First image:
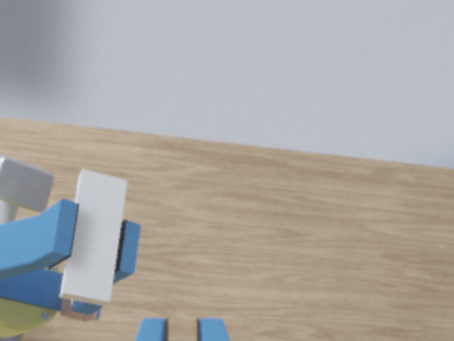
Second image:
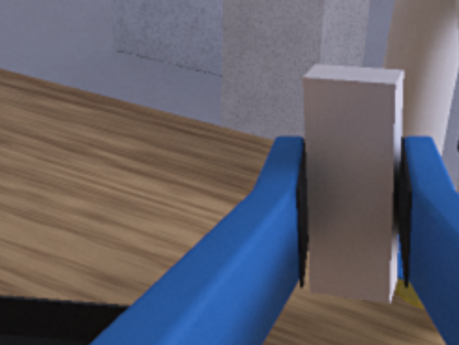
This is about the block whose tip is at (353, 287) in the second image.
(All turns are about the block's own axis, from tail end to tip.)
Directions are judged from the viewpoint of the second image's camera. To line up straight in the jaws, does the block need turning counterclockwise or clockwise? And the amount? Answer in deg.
counterclockwise, 13°
